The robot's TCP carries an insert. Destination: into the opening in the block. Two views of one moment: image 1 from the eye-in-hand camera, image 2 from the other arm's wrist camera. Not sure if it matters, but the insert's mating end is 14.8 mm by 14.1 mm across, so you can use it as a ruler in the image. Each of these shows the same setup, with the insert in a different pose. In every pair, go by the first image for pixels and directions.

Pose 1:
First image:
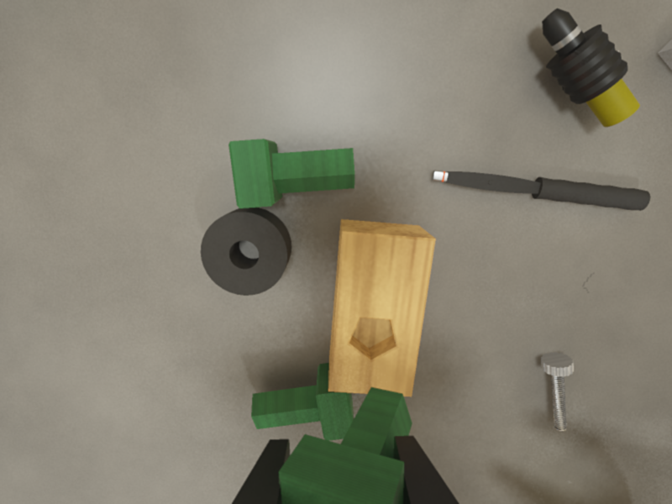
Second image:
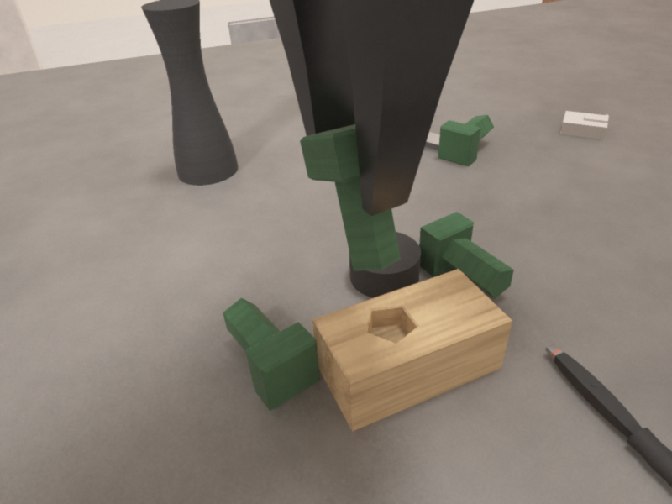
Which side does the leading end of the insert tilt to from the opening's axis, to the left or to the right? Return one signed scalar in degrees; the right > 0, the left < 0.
22
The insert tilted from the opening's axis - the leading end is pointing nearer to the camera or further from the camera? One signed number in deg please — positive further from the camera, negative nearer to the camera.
7
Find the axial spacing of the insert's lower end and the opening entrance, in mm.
29.7 mm

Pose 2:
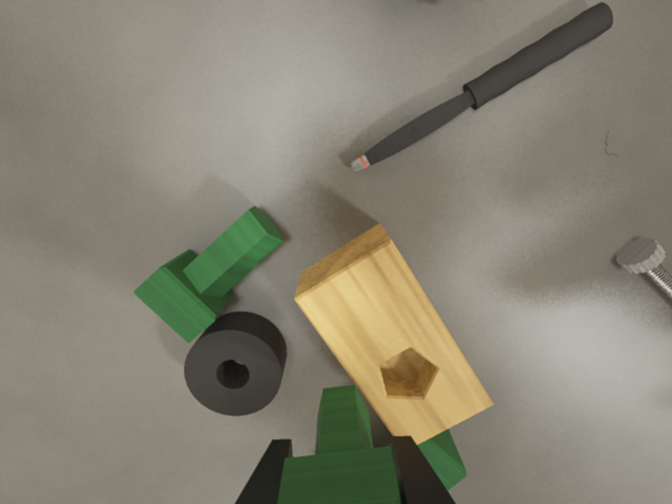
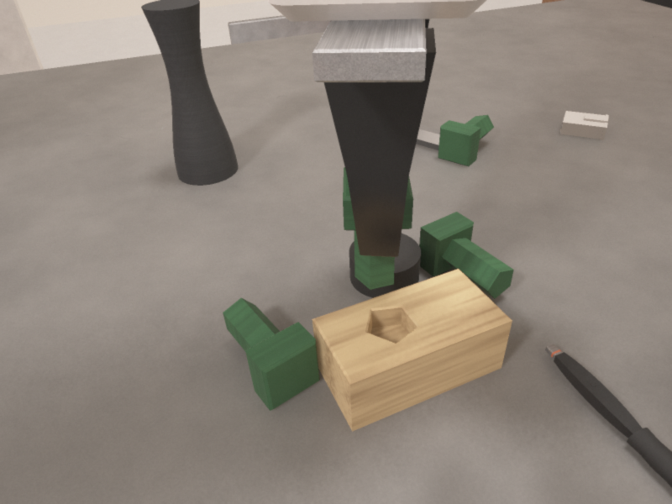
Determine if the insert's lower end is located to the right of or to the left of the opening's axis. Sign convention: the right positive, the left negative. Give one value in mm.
-20.4
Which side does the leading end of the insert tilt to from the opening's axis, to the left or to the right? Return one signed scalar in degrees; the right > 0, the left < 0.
0
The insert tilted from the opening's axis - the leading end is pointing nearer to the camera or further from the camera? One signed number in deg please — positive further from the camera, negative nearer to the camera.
0
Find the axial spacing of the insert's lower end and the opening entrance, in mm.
4.0 mm

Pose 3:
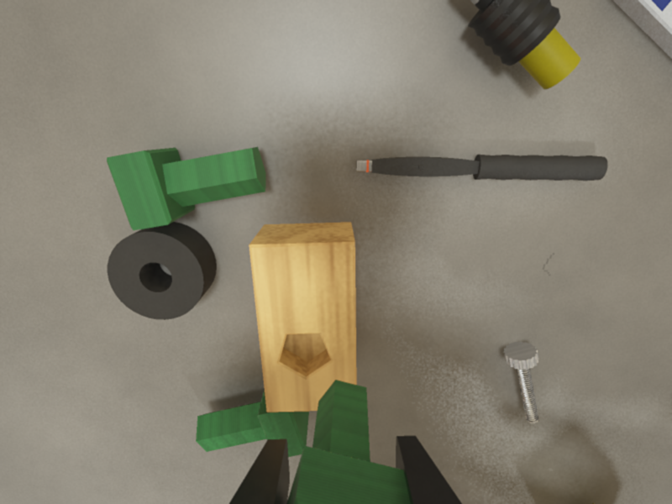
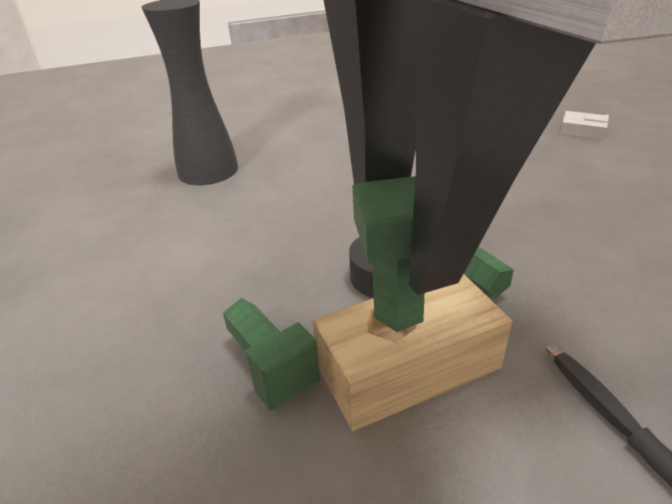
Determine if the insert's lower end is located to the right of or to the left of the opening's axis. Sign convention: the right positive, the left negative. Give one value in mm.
13.1
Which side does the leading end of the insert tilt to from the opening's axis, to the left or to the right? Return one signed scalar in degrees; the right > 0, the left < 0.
3
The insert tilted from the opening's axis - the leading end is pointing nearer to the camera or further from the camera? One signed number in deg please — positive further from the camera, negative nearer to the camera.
0
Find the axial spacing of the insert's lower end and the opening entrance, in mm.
16.9 mm
